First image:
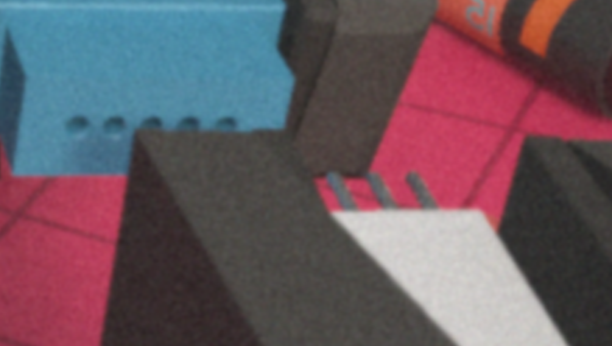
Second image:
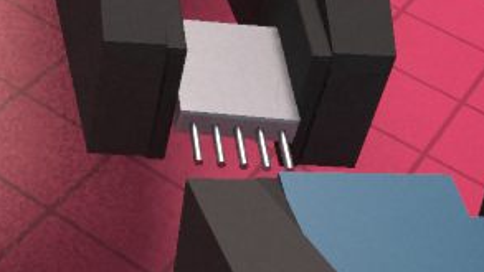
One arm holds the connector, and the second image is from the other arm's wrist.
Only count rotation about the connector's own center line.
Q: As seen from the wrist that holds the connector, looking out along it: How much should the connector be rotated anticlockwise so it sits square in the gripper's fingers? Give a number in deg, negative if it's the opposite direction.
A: -3
